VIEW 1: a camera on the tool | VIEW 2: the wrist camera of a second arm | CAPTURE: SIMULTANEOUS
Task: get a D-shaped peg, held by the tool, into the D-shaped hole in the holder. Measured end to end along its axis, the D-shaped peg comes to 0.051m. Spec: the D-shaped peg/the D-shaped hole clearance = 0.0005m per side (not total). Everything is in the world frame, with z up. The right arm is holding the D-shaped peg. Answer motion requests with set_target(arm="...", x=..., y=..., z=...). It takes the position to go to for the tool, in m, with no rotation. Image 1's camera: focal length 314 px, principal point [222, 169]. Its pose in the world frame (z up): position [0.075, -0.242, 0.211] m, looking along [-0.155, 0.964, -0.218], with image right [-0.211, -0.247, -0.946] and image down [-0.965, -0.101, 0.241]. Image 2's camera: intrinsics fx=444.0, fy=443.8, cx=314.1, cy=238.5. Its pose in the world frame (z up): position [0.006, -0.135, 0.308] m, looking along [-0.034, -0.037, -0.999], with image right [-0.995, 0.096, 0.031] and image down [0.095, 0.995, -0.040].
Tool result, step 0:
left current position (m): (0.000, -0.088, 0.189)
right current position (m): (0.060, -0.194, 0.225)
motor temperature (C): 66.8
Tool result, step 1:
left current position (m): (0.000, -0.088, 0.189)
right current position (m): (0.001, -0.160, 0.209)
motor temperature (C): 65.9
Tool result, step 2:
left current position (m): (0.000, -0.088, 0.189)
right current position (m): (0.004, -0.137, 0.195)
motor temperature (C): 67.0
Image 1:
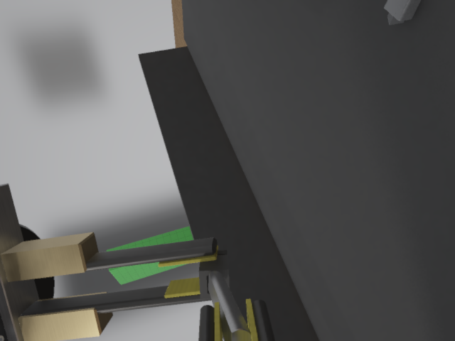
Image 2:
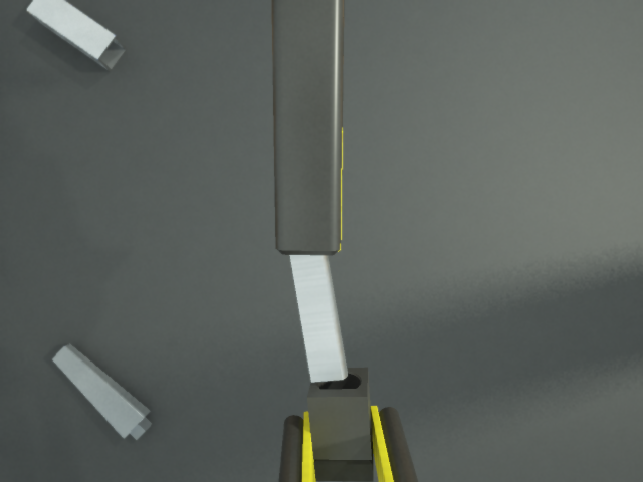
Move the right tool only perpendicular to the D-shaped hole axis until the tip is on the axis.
set_target(arm="right", x=0.002, y=-0.137, z=0.195)

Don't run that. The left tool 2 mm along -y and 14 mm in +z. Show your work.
Now at (0.000, -0.088, 0.189)
Move by (0.000, -0.002, 0.014)
x: 0.000 + 0.000 = 0.000
y: -0.088 - 0.002 = -0.090
z: 0.189 + 0.014 = 0.203
Answer: set_target(arm="left", x=0.000, y=-0.090, z=0.203)

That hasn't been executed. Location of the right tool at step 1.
(0.001, -0.160, 0.209)
